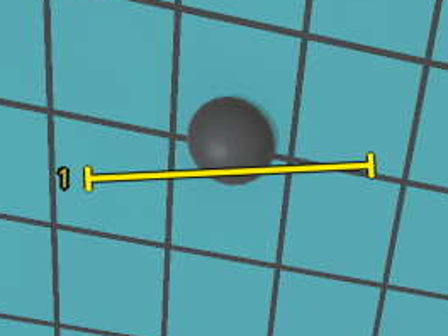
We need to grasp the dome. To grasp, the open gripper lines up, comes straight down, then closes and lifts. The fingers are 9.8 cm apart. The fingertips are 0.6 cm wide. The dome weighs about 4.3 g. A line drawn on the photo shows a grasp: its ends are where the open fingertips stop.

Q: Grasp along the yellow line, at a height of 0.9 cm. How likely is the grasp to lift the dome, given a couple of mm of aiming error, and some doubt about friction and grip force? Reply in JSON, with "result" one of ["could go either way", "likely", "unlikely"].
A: {"result": "unlikely"}
